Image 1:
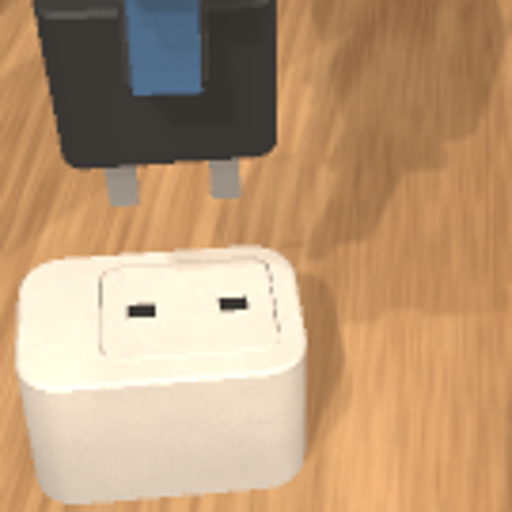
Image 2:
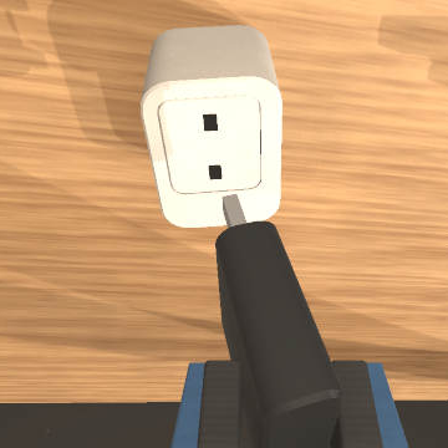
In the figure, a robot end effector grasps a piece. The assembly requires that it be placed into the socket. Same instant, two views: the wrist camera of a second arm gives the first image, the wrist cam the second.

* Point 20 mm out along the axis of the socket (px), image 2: (214, 188)
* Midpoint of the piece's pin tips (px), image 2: (230, 228)
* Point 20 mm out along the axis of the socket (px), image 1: (183, 241)
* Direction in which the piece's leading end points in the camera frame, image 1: [0.00, 0.59, 0.81]
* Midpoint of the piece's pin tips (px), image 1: (175, 196)
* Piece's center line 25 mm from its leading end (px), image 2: (254, 303)
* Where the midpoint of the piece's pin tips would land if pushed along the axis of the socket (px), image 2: (225, 150)
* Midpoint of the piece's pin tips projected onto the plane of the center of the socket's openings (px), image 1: (183, 320)
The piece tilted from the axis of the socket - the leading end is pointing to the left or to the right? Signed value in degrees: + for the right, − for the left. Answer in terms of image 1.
1.2
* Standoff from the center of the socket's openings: 36 mm
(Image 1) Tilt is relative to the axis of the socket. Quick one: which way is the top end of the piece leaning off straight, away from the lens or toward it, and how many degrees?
Toward the lens, 10.6°
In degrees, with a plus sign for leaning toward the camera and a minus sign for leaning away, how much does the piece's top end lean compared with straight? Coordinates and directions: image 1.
+10.6°
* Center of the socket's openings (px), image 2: (213, 148)
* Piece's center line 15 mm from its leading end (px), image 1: (170, 148)
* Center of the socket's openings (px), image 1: (187, 307)
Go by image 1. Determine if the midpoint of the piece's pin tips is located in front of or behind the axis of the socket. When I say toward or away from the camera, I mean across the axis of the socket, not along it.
In front
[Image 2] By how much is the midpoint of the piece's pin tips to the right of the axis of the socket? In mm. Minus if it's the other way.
4
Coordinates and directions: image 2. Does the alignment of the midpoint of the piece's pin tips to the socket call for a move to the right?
No
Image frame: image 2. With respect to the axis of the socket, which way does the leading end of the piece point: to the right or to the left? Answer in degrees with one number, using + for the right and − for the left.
-10.6
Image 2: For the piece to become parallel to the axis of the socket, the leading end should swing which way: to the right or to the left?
Right
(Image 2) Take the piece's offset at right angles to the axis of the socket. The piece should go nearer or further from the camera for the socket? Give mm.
Nearer, 1 mm.
